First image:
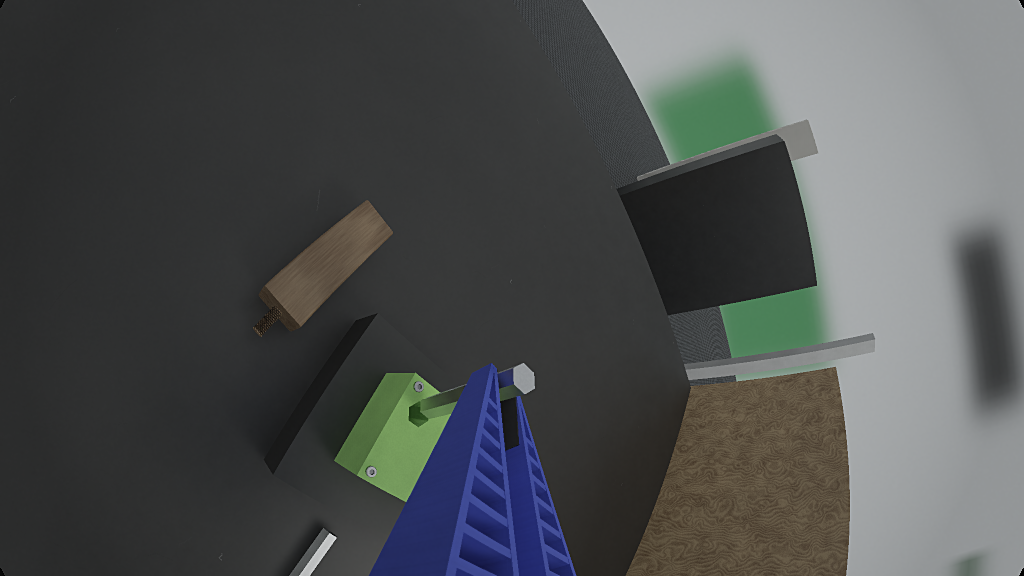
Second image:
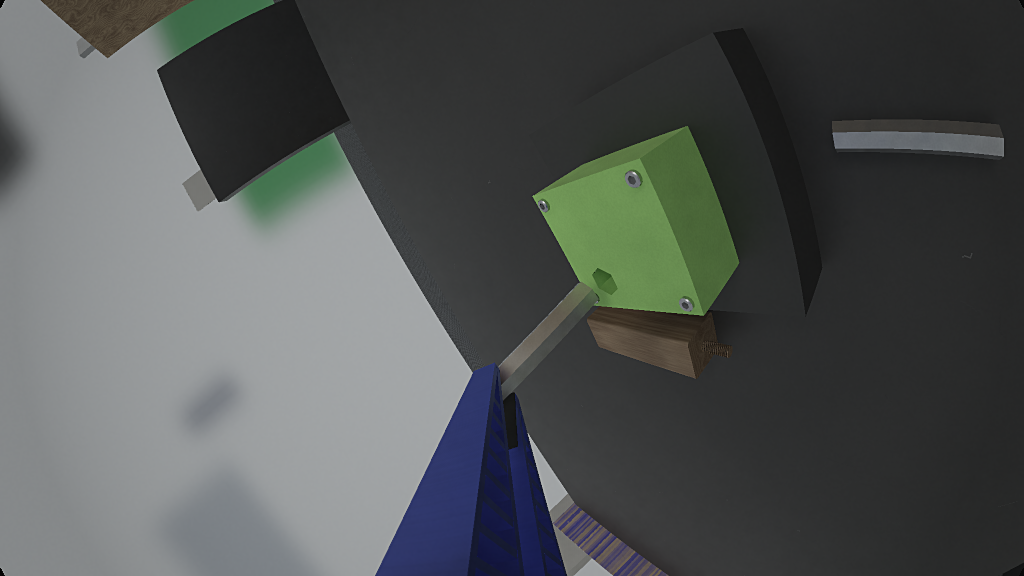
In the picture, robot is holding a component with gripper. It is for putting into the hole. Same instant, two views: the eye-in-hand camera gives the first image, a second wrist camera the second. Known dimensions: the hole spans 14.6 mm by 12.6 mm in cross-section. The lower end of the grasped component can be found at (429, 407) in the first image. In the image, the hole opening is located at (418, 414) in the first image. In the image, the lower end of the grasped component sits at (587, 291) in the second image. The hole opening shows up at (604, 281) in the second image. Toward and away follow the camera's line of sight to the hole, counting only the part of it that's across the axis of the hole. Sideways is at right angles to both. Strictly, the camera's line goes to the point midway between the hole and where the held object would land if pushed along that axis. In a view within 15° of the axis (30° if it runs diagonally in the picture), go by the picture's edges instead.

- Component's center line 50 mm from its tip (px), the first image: (486, 390)
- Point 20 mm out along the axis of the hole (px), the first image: (439, 417)
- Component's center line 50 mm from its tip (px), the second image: (508, 375)
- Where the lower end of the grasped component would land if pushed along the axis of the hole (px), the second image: (598, 282)
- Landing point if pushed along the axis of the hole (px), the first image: (422, 406)
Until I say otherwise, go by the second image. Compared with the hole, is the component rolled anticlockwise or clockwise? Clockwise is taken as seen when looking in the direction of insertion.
Clockwise
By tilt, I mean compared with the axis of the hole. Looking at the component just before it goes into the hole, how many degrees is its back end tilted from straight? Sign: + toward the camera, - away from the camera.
-11°
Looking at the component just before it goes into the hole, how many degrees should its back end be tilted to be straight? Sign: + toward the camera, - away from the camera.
+11°
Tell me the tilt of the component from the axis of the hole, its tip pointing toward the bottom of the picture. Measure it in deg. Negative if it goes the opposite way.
-5
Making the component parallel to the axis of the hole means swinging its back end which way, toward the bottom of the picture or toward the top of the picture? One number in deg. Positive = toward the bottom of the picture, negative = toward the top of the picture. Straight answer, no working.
-5
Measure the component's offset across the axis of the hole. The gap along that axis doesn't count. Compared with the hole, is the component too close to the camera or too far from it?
Too far
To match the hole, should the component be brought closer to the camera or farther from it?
Closer
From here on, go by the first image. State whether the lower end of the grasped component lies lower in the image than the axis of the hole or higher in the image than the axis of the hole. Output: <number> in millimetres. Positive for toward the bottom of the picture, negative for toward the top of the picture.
-4.3
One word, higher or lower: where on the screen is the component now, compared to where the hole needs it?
higher
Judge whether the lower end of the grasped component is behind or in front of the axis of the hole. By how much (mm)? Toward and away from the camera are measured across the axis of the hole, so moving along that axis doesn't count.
Behind, 1.7 mm
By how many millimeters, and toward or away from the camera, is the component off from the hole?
1.7 mm away from the camera.
